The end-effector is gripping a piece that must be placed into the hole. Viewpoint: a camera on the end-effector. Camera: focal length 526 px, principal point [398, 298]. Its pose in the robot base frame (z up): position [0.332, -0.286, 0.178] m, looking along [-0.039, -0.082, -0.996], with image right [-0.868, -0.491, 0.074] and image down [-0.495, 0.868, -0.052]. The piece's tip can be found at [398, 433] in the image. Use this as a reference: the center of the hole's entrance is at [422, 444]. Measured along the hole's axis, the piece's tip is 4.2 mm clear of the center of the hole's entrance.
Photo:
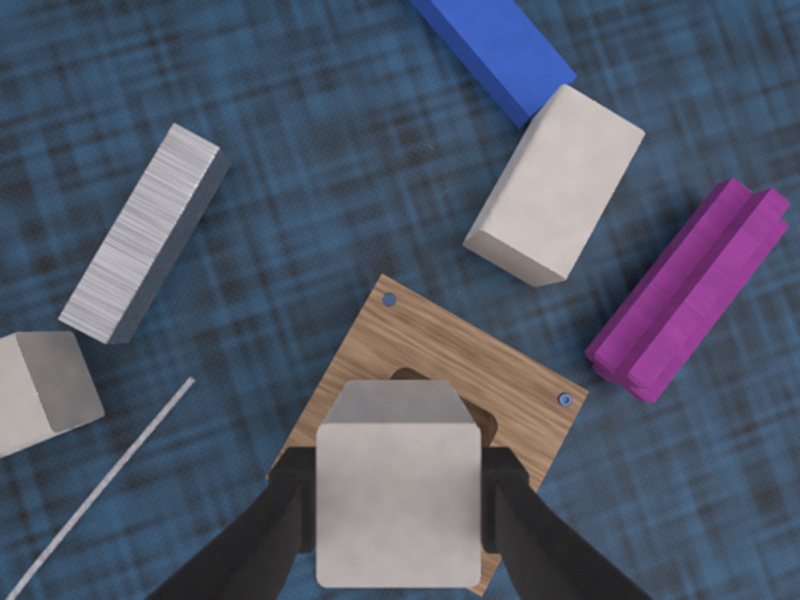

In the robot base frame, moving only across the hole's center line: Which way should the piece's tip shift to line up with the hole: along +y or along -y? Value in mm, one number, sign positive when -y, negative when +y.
-0.1
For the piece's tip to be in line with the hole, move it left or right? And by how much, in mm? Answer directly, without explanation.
7.1 mm right
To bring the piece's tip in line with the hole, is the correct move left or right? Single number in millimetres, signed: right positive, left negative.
7.1
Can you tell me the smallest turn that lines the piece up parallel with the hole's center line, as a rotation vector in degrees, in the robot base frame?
[5, -2, 0]
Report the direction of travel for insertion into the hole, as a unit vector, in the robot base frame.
[0.00, 0.00, -1.00]
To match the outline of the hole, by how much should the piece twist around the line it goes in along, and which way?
Clockwise, 29.6°.
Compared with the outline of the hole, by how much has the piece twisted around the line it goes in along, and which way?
Anticlockwise, 29.6°.
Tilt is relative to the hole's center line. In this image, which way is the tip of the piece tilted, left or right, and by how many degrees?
Right, 4.2 degrees
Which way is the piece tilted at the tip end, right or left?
Right
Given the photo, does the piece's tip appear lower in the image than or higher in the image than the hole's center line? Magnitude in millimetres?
4.1 mm higher
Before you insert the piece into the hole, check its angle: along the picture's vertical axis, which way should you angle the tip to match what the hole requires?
Down
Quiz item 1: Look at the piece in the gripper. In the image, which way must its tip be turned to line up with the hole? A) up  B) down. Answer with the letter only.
B
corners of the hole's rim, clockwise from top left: [399, 361], [503, 420], [445, 528], [339, 469]
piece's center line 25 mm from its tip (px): [398, 461]
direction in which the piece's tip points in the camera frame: [0.00, 0.00, 1.00]
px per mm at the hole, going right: 3.5
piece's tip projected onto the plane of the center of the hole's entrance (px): [397, 430]
